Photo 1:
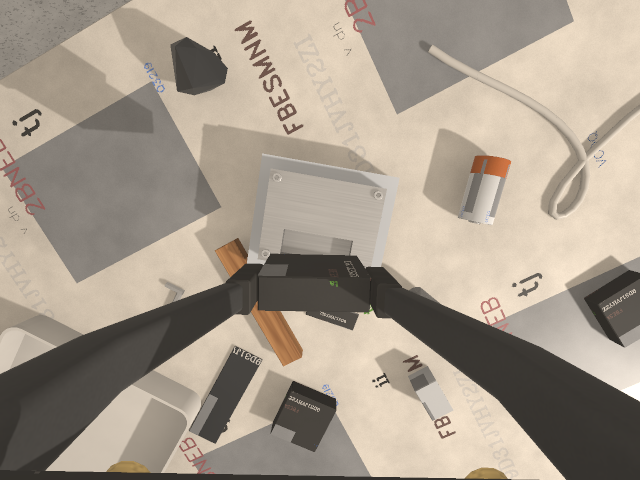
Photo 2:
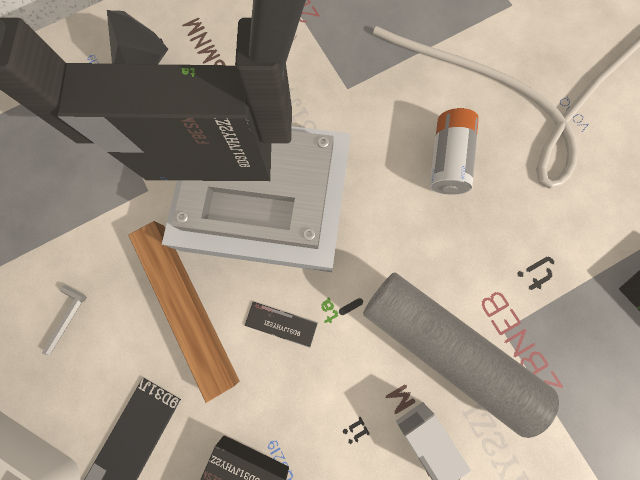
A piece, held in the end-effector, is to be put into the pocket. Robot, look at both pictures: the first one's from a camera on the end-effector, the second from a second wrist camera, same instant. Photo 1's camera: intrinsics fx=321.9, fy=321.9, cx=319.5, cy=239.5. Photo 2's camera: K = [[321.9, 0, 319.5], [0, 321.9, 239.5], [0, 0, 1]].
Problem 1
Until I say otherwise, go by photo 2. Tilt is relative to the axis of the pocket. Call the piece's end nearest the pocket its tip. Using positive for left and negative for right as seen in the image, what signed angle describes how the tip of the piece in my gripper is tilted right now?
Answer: 3°

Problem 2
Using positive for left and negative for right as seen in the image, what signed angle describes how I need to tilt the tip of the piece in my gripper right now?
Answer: -3°

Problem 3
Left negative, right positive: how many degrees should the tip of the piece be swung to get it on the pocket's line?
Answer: 3°

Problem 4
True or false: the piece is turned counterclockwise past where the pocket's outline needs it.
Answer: True

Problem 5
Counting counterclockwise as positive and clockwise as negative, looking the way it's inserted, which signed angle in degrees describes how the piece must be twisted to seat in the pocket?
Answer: -8°

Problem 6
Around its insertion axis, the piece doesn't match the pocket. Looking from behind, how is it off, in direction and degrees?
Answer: Counter-clockwise by 8°
